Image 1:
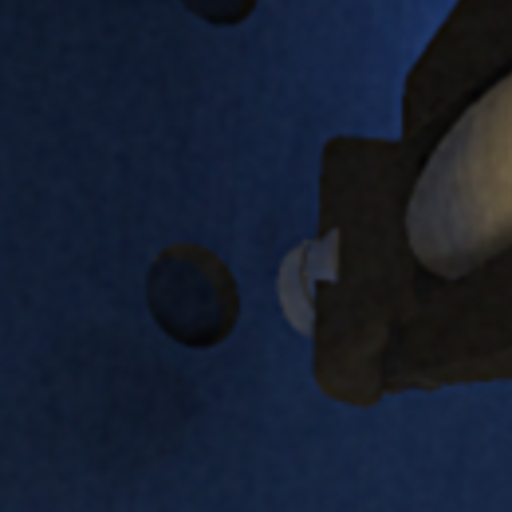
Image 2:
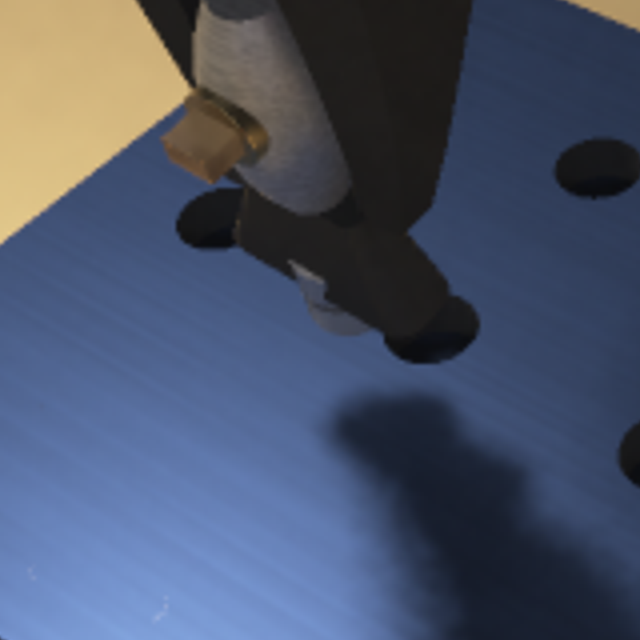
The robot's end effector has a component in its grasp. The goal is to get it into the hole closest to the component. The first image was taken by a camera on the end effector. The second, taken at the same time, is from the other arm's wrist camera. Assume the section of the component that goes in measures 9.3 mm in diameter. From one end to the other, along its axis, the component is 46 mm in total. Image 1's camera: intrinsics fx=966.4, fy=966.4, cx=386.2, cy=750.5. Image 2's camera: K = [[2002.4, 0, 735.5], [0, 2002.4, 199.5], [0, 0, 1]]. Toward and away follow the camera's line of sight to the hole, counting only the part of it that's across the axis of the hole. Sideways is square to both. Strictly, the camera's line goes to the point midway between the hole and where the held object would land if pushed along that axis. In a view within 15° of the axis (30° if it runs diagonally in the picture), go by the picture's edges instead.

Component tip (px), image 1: (315, 294)
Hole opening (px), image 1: (193, 296)
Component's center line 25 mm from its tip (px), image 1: (481, 209)
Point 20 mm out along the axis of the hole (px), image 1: (263, 247)
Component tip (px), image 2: (354, 300)
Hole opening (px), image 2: (431, 328)
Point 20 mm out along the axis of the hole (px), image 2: (402, 196)
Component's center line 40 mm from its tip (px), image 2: (263, 41)
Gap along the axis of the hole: 12.2 mm
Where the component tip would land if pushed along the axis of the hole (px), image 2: (373, 378)
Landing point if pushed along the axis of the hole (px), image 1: (269, 319)
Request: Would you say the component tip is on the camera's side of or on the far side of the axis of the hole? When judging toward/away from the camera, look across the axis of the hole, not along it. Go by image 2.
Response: Camera's side
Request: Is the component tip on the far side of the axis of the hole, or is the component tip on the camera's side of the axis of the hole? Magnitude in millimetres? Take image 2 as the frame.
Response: Camera's side, 5.2 mm
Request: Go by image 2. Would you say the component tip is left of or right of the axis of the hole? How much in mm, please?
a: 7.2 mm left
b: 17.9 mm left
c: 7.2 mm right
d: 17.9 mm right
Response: a
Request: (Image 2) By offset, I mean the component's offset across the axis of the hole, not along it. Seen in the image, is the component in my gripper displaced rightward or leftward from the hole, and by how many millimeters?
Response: Leftward, 7.2 mm
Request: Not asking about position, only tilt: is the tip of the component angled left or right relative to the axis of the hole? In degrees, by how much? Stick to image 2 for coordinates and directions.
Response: Right, 3 degrees
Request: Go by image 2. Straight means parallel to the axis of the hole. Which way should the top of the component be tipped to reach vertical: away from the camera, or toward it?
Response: away
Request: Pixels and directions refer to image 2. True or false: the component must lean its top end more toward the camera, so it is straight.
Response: False
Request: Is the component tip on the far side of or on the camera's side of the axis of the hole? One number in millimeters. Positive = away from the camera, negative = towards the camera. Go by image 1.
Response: +6.6
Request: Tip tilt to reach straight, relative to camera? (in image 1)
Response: 9° away from the camera.
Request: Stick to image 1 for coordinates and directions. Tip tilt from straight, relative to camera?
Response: 9° toward the camera.
